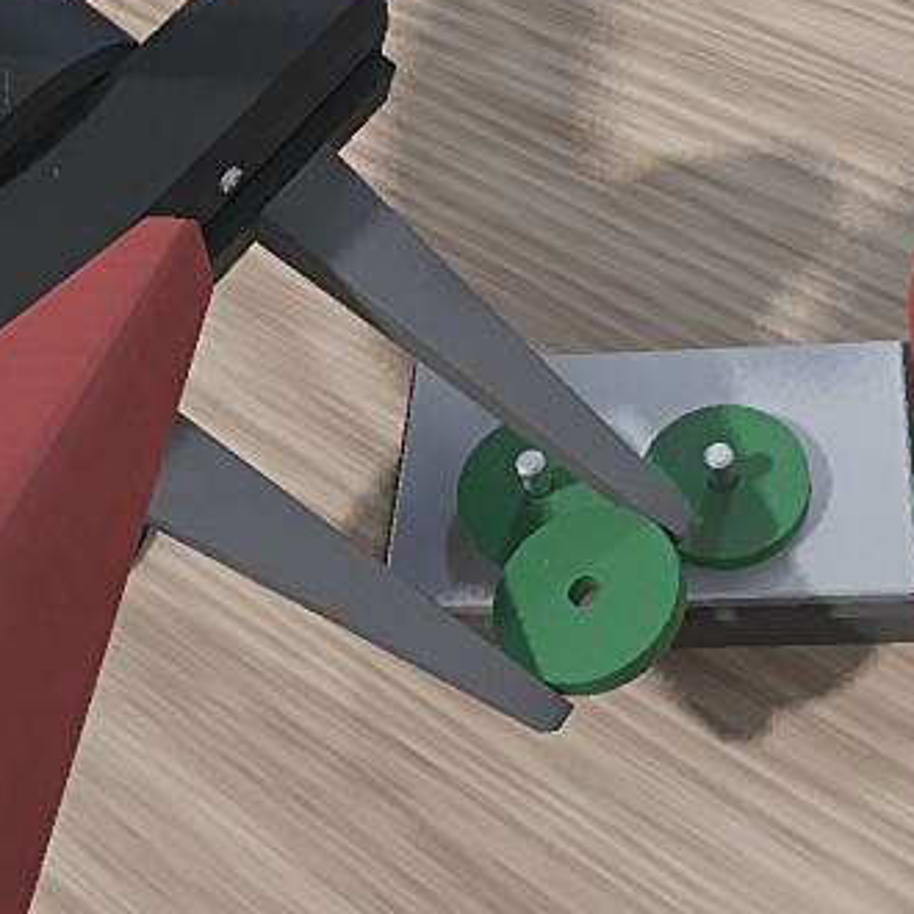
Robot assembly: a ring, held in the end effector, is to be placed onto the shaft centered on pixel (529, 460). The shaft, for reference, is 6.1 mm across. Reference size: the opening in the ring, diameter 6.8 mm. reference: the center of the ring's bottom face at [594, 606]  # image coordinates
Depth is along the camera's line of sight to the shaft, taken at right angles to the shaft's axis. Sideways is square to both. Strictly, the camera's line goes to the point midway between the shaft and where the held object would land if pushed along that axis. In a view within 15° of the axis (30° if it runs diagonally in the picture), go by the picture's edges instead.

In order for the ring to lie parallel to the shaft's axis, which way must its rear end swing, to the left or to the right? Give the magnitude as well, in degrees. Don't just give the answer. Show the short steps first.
Lower end at [594, 606]
10 mm back along its center line: [578, 581]
If it were straight, that would be at [586, 585]
The difference has a component of 6.0 px to the left
At about 5.22 px/mm, that's 6.0 / 5.22 = 1.1 mm
Its rear end leans asin(1.1 / 10) = 6° that way, so its lower end points to the right
Answer: right, 6 degrees
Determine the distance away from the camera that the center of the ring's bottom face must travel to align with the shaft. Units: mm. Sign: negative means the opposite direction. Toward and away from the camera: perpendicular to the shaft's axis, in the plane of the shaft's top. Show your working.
Lower end at [594, 606], shaft at [529, 460]
Gap along the axis ≈ 5.6 mm
Pushed straight on, it lands at [599, 616]
Its miss has a component of 171.2 px nearer to the camera
Scale that way ≈ 4.21 px/mm
Offset = 171.2 / 4.21 = 40.7 mm
Answer: 40.7
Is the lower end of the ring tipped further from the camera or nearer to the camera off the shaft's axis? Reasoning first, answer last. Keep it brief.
If it were straight, the ring would be seen about 25° from end-on
It's seen about 35° from end-on
Its rear end leans 35 - 25 = 10° further from the camera, so its lower end points nearer to the camera
Answer: nearer
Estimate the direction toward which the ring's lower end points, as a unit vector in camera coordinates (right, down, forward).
[0.27, 0.62, 0.74]
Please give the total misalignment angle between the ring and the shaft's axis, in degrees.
11 degrees
